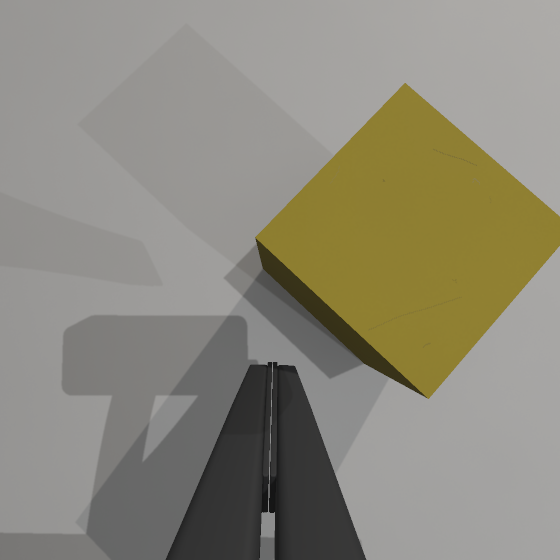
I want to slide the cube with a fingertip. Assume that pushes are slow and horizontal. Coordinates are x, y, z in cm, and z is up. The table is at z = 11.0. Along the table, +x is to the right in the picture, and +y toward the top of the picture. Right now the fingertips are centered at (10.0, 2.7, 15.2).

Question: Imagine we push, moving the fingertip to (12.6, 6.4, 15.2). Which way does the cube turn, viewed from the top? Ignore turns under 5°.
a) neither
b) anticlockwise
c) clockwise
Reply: c

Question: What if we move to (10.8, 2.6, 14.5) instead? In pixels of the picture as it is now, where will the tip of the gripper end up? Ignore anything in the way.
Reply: (298, 379)

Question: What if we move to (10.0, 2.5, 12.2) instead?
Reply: (272, 370)

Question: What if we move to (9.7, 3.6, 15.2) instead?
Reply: (262, 347)

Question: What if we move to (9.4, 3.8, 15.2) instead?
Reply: (253, 342)

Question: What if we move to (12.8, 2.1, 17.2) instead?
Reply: (395, 422)

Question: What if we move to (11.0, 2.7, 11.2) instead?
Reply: (298, 359)
